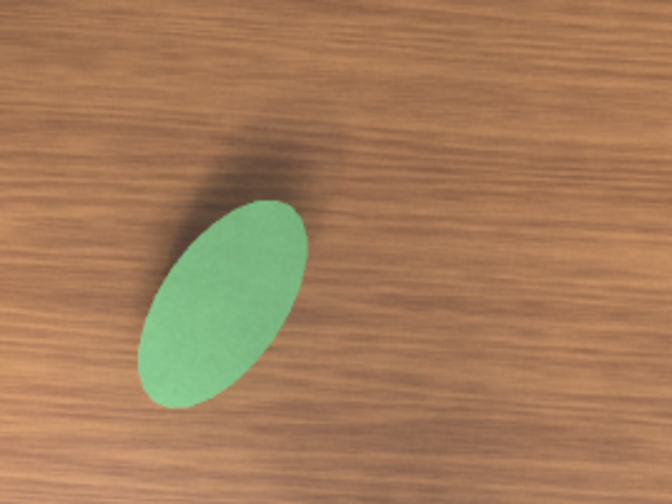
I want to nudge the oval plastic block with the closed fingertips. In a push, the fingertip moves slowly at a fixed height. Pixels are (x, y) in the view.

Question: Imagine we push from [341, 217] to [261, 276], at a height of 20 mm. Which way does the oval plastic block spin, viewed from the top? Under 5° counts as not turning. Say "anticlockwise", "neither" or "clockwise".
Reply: neither
